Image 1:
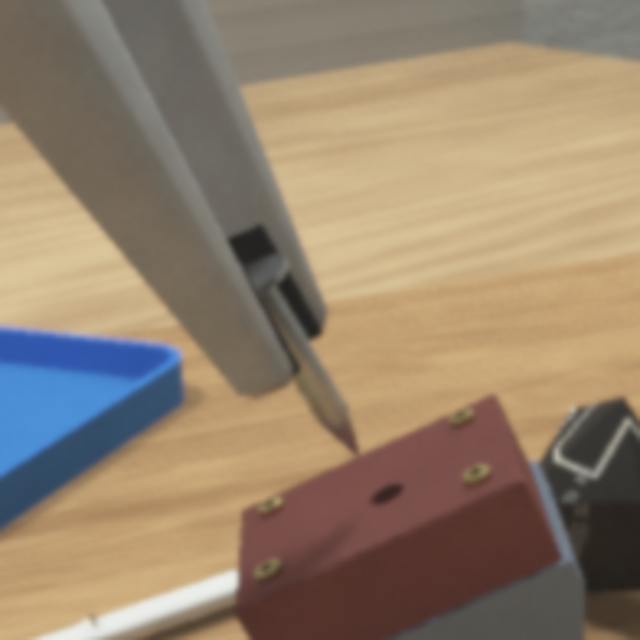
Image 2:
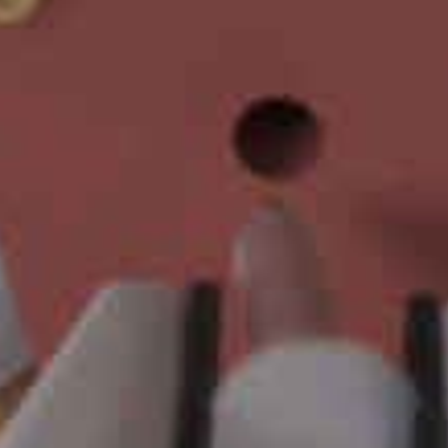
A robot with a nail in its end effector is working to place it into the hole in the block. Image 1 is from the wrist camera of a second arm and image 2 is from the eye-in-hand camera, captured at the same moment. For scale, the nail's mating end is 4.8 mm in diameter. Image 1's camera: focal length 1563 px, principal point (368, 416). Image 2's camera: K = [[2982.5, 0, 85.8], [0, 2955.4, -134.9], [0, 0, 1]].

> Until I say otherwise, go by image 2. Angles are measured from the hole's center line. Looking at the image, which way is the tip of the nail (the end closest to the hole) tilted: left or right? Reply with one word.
left
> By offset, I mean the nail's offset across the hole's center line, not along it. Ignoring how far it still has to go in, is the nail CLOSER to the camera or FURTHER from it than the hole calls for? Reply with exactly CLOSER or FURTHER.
FURTHER
